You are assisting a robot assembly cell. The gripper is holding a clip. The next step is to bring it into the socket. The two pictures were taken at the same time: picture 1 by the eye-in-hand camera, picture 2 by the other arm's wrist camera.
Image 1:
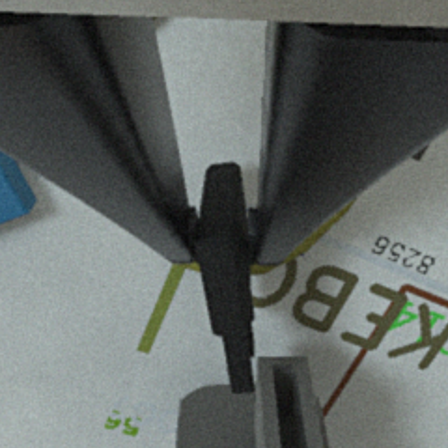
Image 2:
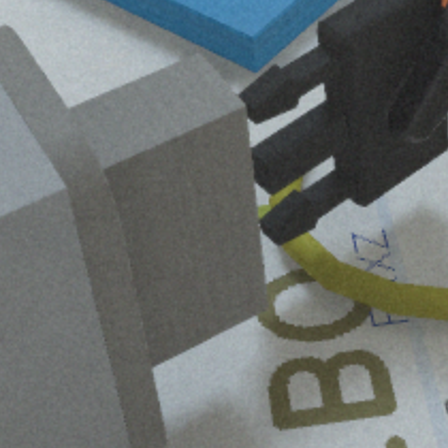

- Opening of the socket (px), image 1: (289, 408)
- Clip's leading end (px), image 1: (244, 350)
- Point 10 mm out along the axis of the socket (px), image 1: (291, 373)
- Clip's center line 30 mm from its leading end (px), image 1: (226, 239)
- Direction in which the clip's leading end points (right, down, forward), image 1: [0.11, 0.79, 0.61]
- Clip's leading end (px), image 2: (258, 174)
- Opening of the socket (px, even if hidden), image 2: (237, 186)
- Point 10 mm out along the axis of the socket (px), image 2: (294, 160)
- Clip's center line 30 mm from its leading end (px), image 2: (392, 86)
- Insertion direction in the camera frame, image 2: [-0.87, 0.37, -0.32]
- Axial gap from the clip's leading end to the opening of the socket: 8.7 mm
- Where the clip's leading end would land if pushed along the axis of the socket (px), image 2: (212, 195)
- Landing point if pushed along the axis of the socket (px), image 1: (243, 379)
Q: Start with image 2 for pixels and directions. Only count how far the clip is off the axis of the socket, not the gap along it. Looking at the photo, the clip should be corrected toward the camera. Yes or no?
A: Yes
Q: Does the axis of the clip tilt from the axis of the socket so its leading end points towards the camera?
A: Yes
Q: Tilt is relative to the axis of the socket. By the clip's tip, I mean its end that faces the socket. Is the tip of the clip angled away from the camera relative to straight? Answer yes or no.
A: no
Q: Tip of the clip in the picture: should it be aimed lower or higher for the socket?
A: higher
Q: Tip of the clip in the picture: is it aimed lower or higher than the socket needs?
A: lower
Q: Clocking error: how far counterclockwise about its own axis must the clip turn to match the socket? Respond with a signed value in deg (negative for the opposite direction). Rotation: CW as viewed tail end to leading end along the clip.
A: 2
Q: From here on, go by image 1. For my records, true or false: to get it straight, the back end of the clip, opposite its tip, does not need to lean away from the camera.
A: False
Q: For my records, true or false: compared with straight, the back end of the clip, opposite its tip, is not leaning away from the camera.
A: True
